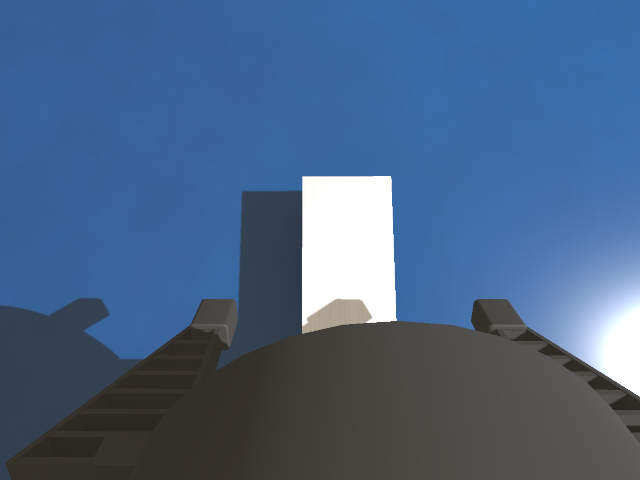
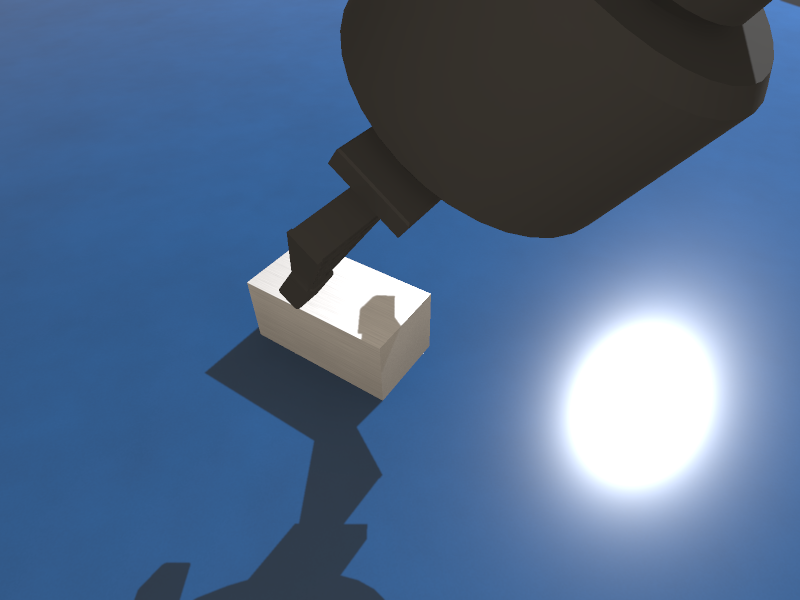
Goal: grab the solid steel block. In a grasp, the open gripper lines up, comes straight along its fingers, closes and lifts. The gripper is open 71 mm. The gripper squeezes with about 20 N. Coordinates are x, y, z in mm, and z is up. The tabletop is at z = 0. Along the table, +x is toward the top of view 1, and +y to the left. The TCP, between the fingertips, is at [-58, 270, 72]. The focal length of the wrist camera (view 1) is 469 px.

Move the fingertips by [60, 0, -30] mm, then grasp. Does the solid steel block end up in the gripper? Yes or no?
No

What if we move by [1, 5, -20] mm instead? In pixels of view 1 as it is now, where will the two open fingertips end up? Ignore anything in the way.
[233, 310] and [438, 310]

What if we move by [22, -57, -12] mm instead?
[415, 246] and [626, 246]

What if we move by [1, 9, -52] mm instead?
[238, 315] and [410, 316]

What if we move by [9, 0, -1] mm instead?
[239, 281] and [468, 281]
